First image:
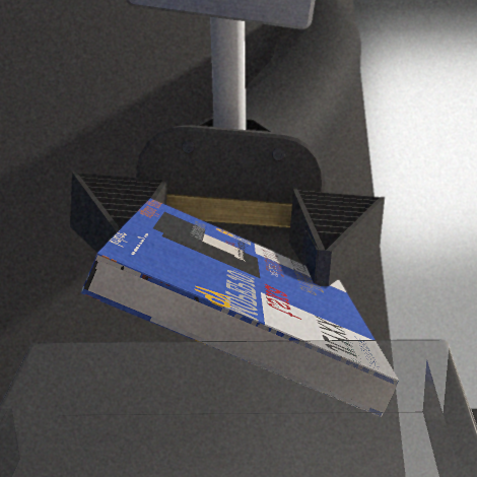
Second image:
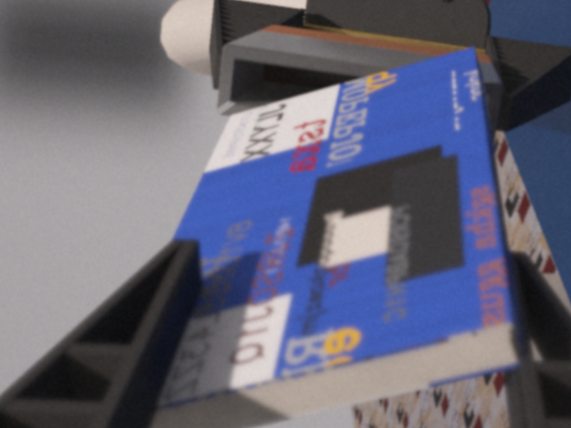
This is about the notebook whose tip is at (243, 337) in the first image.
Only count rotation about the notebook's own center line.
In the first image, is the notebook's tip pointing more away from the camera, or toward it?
toward
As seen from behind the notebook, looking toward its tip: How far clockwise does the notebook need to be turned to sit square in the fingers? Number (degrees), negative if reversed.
+19
